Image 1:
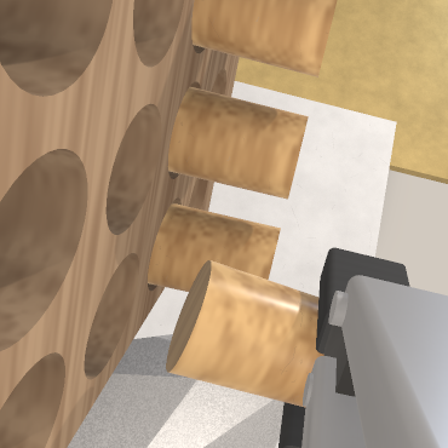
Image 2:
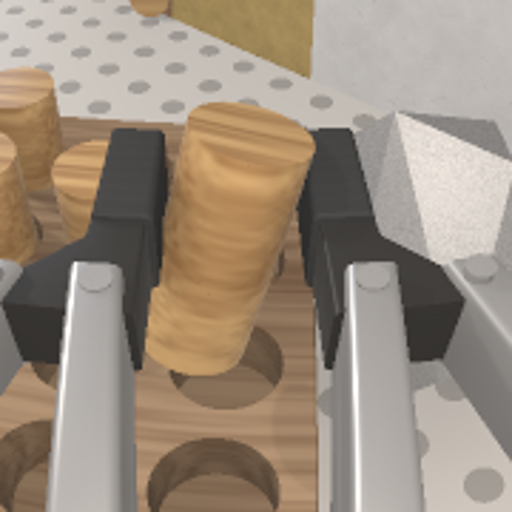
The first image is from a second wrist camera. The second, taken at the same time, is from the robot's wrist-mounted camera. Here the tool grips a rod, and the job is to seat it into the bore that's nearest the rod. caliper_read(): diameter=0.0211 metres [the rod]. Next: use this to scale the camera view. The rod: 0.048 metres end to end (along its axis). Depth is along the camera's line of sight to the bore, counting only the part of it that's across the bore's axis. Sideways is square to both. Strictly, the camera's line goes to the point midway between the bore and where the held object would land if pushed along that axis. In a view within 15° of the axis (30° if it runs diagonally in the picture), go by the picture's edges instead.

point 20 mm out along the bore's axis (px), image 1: [213, 334]
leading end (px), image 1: [188, 313]
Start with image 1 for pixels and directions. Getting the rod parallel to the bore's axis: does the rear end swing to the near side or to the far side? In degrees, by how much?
17 degrees to the near side
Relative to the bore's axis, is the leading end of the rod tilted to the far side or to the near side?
near side
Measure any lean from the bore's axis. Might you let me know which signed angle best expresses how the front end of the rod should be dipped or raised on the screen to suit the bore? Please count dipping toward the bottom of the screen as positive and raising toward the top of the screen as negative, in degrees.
+4°
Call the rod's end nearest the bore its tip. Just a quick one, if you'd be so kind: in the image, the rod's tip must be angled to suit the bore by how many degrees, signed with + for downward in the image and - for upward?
+4°
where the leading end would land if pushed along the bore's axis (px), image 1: [110, 297]
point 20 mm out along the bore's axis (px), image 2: [224, 308]
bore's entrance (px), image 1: [114, 313]
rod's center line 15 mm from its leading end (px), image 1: [260, 335]
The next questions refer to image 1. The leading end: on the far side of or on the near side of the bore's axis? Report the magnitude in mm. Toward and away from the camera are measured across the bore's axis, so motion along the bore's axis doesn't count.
6.6 mm to the near side
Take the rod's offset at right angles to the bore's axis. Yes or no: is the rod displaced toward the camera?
Yes
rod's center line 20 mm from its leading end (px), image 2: [213, 262]
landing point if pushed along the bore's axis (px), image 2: [195, 374]
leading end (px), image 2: [191, 336]
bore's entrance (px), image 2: [226, 362]
